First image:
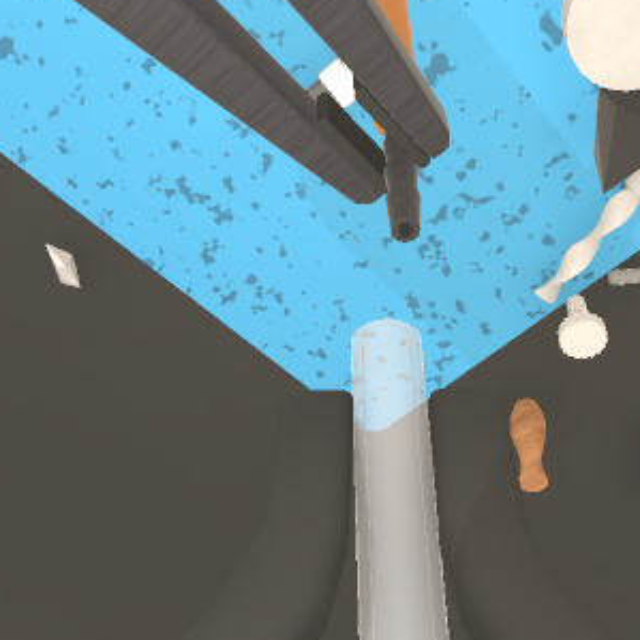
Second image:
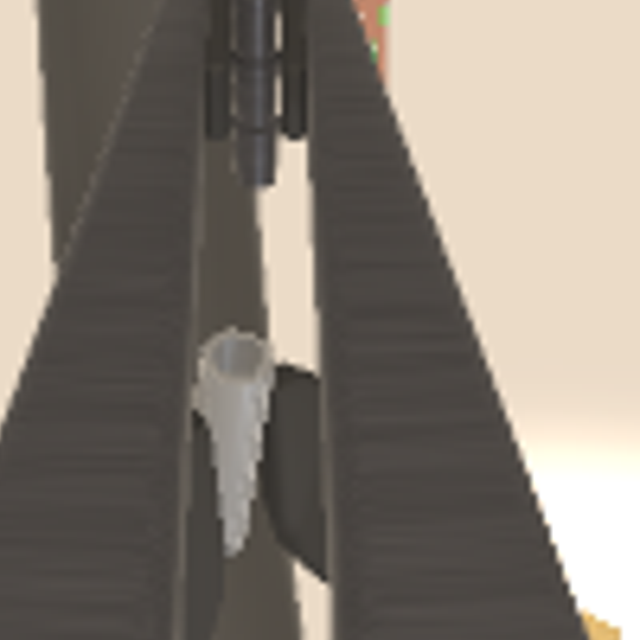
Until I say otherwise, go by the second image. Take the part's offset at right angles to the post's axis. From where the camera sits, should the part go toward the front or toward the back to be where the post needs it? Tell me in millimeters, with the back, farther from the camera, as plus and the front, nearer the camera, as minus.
+2.5 mm
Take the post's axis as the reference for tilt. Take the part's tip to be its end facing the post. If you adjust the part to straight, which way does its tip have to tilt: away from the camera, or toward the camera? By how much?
Away from the camera, 9 degrees
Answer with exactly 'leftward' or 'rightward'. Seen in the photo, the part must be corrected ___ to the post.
rightward
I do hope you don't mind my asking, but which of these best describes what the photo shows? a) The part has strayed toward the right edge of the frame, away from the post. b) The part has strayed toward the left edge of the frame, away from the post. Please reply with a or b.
b
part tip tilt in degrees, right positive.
5
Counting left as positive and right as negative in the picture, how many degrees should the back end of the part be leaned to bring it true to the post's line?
-5°
